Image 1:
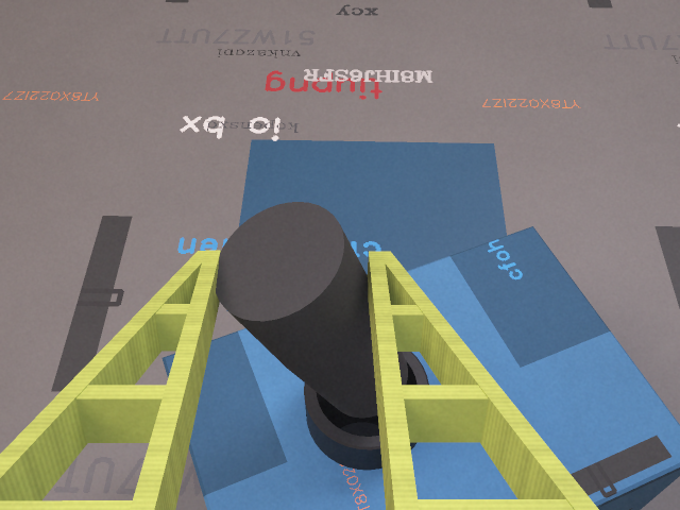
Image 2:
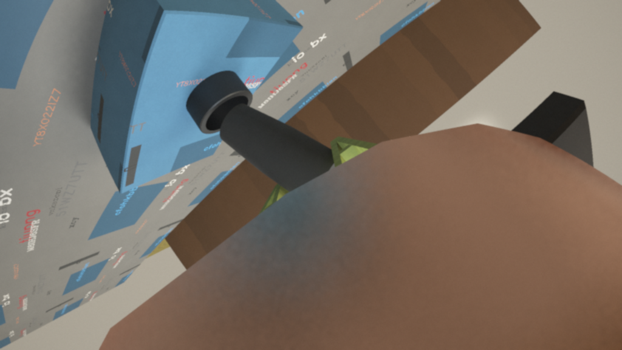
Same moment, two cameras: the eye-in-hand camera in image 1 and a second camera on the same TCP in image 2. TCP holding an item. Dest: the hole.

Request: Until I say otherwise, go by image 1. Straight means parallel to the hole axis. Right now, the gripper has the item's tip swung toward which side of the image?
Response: Right
